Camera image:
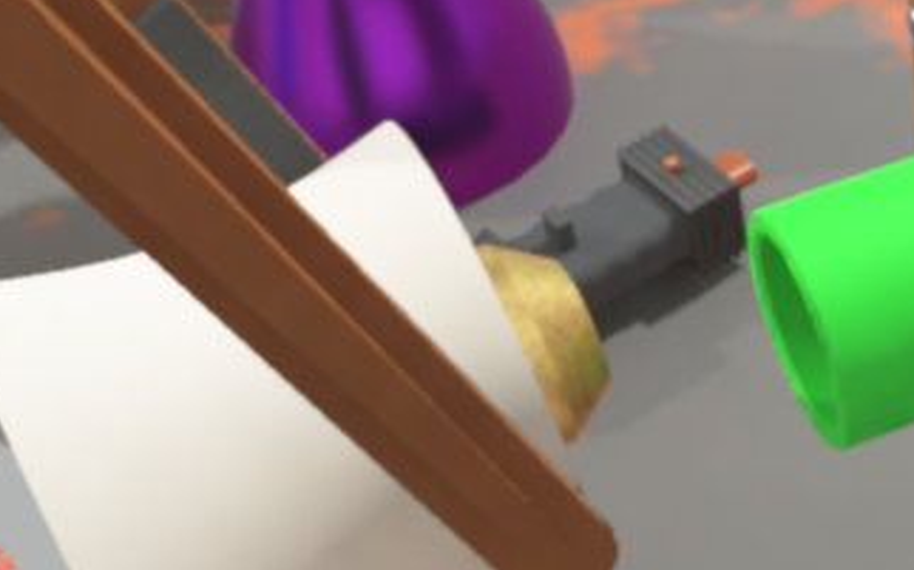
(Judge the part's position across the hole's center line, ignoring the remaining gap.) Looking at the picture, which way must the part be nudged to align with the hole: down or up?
Down

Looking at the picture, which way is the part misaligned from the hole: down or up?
Up

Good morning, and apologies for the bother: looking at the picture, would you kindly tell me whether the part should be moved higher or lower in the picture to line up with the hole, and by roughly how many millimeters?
Lower, by 8.5 mm

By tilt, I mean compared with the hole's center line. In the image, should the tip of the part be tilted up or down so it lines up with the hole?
down

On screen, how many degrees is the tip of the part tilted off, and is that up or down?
4°, up

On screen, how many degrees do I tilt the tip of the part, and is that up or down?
4°, down

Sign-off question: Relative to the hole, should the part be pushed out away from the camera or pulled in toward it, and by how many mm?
Out away from the camera, 9.1 mm

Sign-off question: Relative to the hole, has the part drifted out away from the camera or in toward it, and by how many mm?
In toward the camera, 9.1 mm

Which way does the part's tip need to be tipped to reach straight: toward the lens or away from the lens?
Toward the lens, by 2°.

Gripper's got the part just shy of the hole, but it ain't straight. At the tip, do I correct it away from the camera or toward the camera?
Toward

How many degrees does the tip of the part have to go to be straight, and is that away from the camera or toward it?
2°, toward the camera
